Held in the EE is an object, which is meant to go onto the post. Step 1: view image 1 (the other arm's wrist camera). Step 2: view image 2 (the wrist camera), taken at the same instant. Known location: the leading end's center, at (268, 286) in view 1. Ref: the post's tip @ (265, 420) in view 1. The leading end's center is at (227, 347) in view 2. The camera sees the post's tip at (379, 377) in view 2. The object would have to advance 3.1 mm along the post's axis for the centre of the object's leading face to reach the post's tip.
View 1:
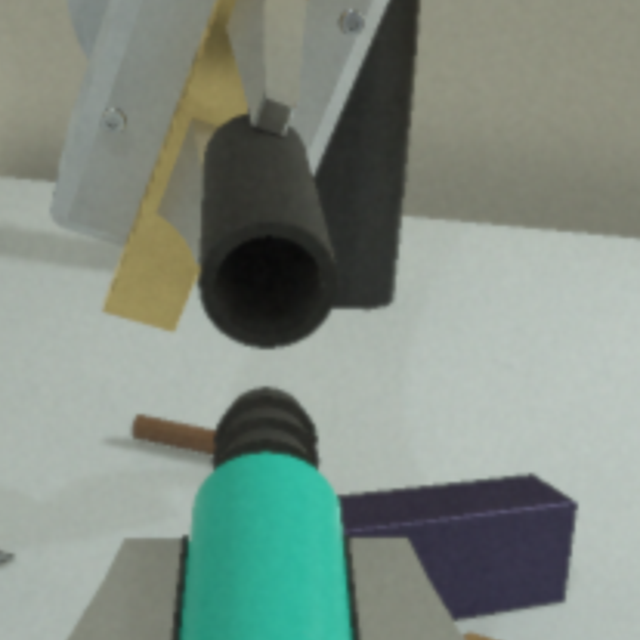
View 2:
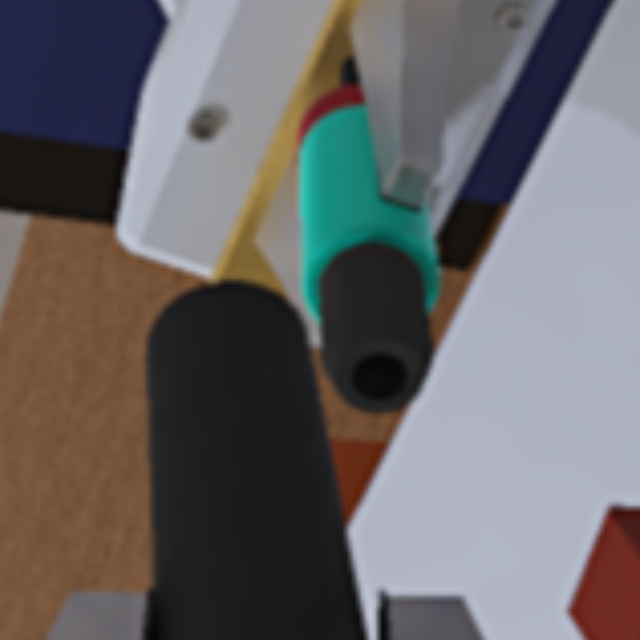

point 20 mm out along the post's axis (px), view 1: (265, 338)
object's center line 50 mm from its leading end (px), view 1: (255, 166)
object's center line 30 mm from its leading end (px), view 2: (250, 550)
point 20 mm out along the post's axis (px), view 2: (391, 503)
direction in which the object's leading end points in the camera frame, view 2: [-0.10, -0.44, 0.89]
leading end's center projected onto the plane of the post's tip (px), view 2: (228, 330)
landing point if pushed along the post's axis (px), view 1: (268, 298)
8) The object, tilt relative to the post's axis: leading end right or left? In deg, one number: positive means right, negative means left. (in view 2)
-6
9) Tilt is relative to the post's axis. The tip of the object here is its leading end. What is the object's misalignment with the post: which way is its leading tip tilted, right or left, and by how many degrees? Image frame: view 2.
Left, 6 degrees
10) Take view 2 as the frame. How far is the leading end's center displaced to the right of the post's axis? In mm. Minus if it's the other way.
-15.8
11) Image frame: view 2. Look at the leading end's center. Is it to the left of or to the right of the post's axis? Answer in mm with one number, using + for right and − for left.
-15.8
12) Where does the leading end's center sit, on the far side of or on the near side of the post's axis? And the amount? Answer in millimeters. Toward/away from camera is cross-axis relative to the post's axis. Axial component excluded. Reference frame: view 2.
near side, 6.3 mm
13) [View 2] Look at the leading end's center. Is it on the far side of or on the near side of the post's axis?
near side
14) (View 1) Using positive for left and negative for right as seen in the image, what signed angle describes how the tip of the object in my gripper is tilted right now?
-2°
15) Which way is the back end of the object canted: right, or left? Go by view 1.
It's canted left.
